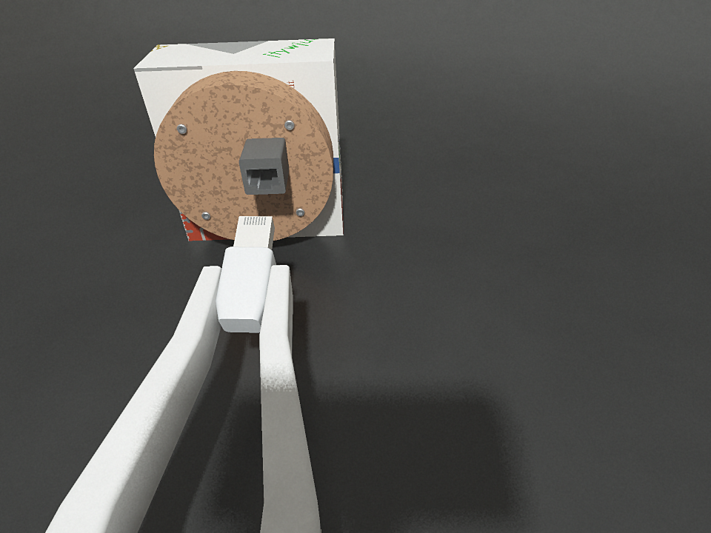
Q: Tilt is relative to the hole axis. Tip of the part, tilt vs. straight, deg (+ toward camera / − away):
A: 18°

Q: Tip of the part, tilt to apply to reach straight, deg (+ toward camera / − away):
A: -18°

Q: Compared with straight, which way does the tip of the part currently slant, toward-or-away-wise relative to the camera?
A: Toward the camera

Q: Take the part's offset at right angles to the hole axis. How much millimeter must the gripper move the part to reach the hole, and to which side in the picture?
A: 2.0 mm to the left

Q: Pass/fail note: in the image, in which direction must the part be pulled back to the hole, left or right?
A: Left

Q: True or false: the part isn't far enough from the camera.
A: False

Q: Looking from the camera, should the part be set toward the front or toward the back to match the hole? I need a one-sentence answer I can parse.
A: It should be set toward the front.

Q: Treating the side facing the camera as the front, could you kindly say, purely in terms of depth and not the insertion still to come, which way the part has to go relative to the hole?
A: Toward the front
